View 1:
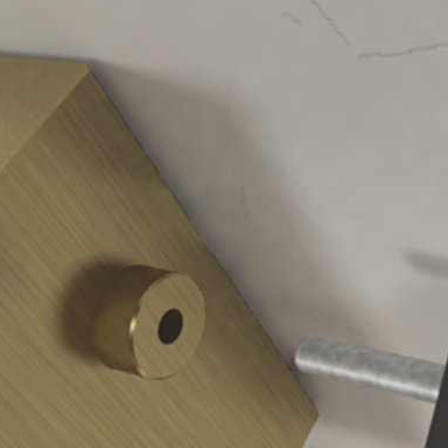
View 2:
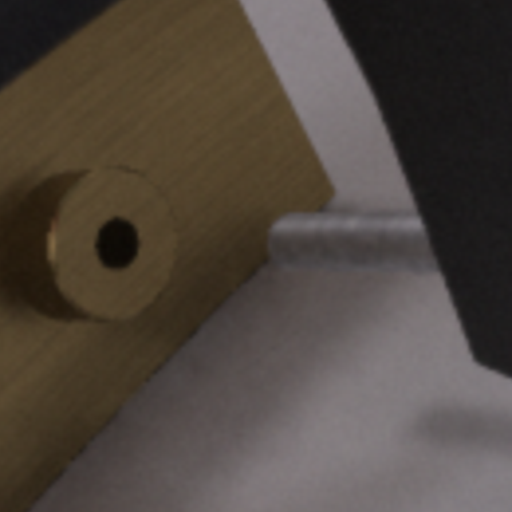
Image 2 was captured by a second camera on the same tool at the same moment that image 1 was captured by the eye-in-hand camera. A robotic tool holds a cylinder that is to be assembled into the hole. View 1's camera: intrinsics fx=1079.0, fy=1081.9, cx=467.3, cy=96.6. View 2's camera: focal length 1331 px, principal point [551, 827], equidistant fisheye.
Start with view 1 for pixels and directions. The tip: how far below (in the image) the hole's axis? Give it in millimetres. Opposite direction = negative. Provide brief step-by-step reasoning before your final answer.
Tip at [302, 352], hole at [170, 326]
Gap along the axis ≈ 23.9 mm
Pushed straight in, it lands at [172, 321]
Its miss has a component of 5.3 px toward the top of the picture
Scale that way ≈ 6.97 px/mm
Offset = 5.3 / 6.97 = 0.8 mm
=> -0.8
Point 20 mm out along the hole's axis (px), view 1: [278, 352]
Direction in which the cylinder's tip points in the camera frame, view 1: [-0.88, -0.08, 0.46]
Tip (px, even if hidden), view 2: [284, 241]
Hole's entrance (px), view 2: [117, 243]
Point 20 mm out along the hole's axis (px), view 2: [249, 238]
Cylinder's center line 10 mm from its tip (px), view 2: [367, 241]
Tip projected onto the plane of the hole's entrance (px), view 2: [122, 247]

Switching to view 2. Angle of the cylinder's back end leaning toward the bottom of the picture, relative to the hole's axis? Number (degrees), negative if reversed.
0
